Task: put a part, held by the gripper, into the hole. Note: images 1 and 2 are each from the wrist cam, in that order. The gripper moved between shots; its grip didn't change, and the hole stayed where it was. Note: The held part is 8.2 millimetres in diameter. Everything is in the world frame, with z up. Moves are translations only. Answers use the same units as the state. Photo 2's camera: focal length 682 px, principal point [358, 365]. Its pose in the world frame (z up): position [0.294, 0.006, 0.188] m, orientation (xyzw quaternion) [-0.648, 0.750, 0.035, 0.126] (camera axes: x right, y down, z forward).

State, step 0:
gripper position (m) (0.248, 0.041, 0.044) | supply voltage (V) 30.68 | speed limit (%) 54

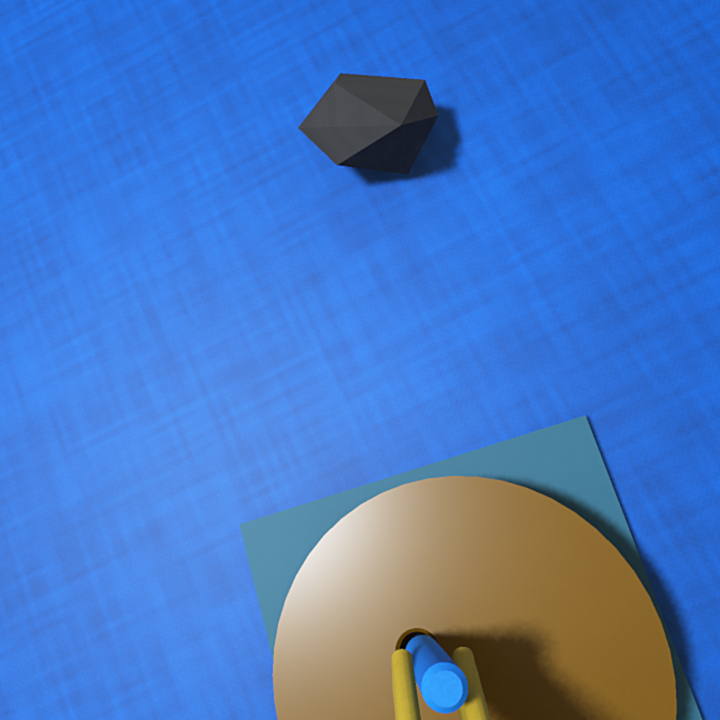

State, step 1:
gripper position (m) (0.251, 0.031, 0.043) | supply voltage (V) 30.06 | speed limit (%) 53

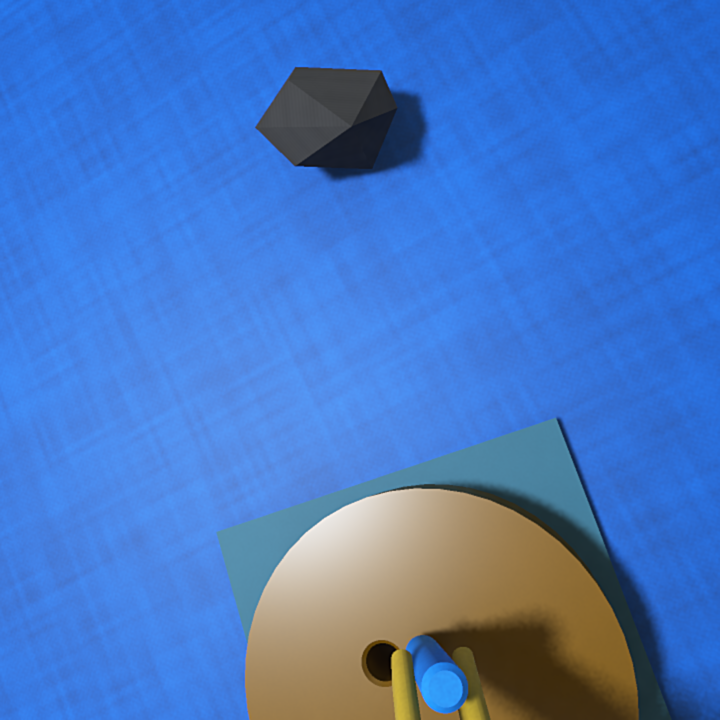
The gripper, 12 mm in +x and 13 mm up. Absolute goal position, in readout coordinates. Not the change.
(0.263, 0.031, 0.056)
